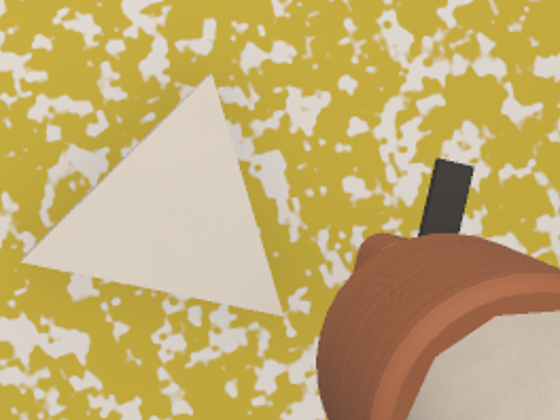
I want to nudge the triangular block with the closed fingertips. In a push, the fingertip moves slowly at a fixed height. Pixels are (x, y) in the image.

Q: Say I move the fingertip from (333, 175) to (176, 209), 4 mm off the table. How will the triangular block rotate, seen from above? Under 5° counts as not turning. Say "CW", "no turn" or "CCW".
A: no turn
